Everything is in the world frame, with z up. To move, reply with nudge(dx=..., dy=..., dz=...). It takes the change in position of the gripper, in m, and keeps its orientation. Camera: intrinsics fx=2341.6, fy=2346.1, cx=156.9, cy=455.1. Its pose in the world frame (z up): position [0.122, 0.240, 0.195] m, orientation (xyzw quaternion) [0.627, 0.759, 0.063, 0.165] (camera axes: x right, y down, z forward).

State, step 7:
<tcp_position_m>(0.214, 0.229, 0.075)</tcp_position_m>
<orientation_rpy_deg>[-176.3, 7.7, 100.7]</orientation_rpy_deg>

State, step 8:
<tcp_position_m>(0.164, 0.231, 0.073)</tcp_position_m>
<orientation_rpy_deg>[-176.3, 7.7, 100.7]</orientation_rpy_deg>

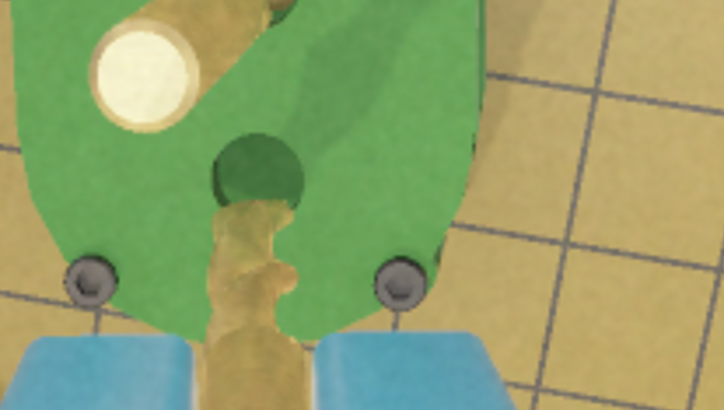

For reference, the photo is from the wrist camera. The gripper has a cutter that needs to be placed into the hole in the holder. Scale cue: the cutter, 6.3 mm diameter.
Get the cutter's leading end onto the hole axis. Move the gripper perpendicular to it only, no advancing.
nudge(dx=-0.002, dy=0.000, dz=0.000)

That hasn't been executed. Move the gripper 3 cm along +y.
nudge(dx=0.000, dy=0.030, dz=0.000)

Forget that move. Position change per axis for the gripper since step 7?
(-0.050, 0.002, -0.002)
